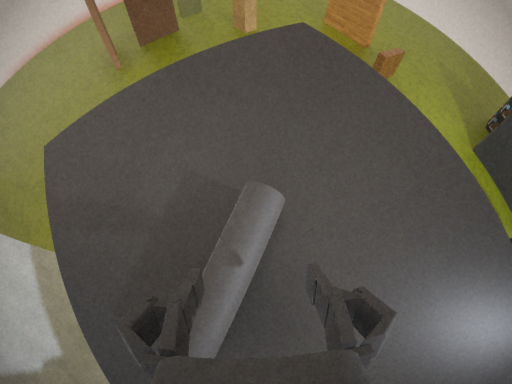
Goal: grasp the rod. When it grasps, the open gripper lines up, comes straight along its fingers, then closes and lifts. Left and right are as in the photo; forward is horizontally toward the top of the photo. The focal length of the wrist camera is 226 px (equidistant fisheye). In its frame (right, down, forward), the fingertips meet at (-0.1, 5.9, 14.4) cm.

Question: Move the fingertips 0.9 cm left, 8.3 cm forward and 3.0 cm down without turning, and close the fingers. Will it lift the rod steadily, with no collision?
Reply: No.
